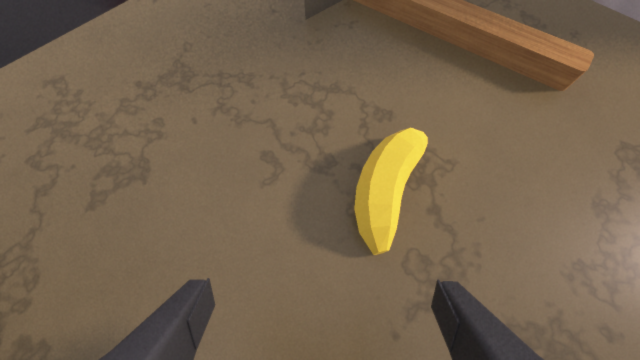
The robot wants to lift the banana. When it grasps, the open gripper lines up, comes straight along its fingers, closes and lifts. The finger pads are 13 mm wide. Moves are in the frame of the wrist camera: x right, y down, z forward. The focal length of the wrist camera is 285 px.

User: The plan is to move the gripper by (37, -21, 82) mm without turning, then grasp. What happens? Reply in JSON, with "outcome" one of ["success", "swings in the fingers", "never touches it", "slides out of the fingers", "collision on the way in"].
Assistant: {"outcome": "success"}
